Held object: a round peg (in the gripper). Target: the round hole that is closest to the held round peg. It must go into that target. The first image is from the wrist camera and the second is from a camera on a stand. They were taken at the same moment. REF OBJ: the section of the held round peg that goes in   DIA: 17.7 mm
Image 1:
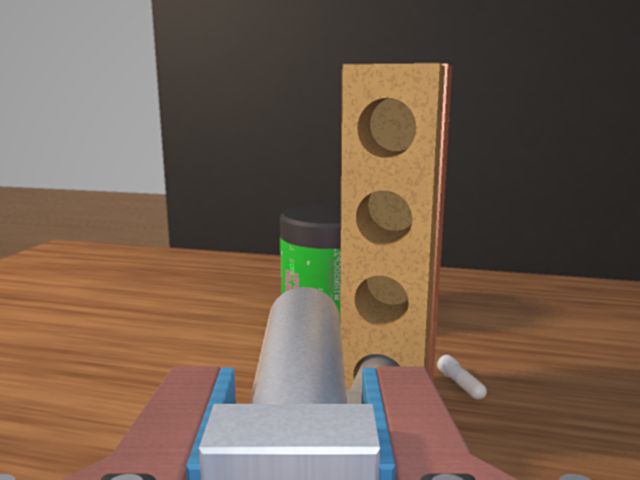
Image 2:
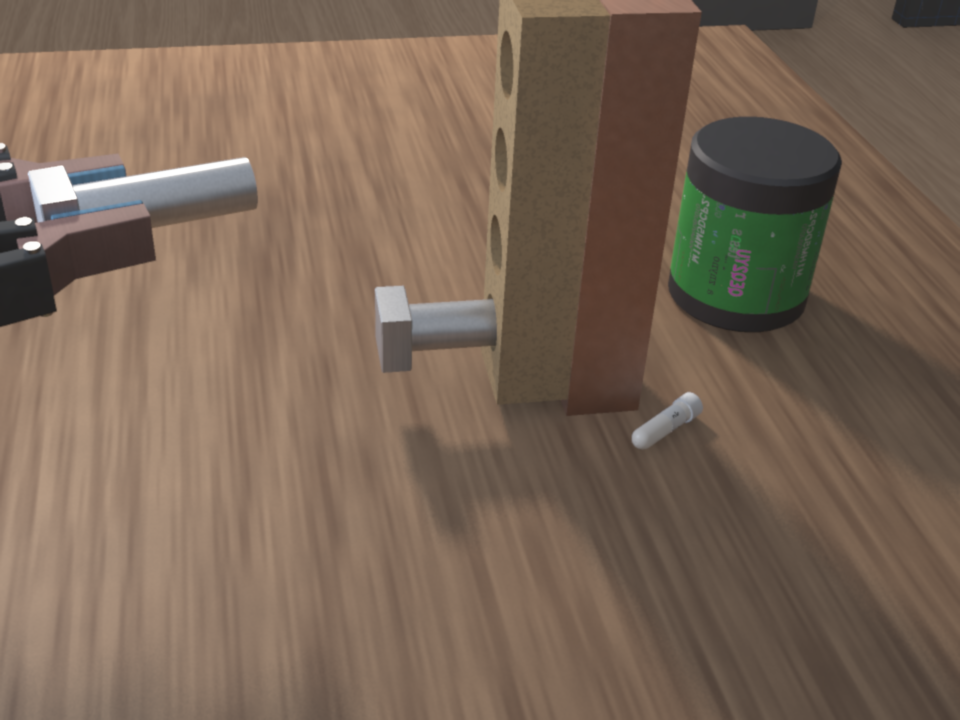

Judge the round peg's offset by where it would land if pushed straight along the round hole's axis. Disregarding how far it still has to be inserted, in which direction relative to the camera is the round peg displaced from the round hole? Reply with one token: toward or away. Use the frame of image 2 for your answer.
away

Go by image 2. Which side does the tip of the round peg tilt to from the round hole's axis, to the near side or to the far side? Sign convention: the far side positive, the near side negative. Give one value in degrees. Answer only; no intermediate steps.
15

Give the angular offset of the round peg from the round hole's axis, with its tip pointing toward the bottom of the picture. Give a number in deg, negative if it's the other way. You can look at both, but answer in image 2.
-7

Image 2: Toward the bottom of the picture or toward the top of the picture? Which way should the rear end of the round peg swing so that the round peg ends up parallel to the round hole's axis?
Up

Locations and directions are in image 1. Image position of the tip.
(304, 320)

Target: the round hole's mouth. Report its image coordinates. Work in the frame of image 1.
(383, 218)

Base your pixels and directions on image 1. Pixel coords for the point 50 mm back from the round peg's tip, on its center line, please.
(296, 442)

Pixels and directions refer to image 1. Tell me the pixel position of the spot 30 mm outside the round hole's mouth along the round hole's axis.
(368, 238)

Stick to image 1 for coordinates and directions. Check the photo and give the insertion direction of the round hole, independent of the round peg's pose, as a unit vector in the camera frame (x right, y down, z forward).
[0.28, -0.25, 0.93]

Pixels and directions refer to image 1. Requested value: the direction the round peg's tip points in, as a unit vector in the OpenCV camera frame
[0.00, -0.26, 0.97]

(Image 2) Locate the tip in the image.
(249, 183)

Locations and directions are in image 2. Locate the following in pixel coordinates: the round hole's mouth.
(501, 159)

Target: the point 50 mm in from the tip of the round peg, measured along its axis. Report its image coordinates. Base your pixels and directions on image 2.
(98, 209)

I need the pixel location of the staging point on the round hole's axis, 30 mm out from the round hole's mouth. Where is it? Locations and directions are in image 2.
(413, 163)

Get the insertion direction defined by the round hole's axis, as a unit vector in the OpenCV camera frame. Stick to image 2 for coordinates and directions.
[0.98, -0.07, 0.16]

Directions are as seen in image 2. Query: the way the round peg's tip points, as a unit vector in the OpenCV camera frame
[0.90, -0.23, 0.38]

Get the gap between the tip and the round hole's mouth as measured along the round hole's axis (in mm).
85.0 mm

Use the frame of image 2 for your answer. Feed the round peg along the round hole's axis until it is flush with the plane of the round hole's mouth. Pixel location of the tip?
(497, 172)

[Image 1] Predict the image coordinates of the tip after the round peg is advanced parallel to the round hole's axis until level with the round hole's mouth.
(370, 236)
